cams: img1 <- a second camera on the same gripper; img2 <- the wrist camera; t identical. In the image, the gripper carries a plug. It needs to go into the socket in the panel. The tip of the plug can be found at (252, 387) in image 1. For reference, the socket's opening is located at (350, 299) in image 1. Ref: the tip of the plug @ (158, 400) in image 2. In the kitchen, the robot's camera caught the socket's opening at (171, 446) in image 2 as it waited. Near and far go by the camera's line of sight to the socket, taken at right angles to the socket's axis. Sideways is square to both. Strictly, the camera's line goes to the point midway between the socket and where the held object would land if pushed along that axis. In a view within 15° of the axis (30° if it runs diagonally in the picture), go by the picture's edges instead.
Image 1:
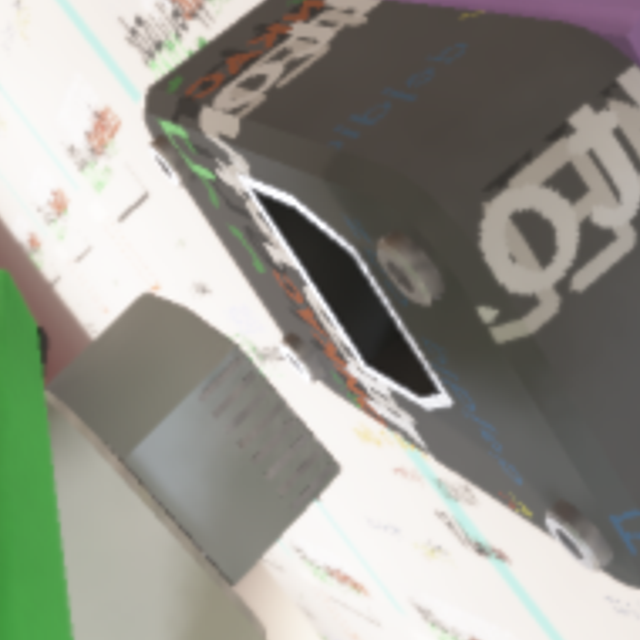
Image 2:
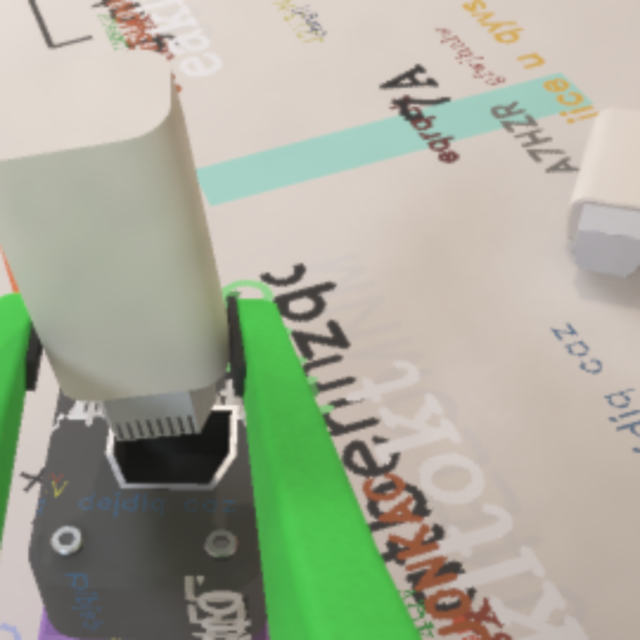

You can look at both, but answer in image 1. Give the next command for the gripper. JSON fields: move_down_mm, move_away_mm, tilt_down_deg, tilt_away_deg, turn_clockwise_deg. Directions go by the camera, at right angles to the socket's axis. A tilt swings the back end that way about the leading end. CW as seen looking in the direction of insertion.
{"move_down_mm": -0.4, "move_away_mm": -1.2, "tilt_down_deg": -6, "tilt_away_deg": 1, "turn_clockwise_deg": 4}
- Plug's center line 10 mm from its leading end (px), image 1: (140, 501)
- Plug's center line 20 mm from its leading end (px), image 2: (126, 297)
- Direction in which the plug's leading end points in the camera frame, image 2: [0.23, 0.62, 0.75]
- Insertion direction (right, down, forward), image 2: [0.14, 0.68, 0.72]
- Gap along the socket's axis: 8.4 mm
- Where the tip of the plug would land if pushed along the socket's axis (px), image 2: (164, 440)
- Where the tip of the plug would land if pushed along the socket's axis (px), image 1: (351, 306)
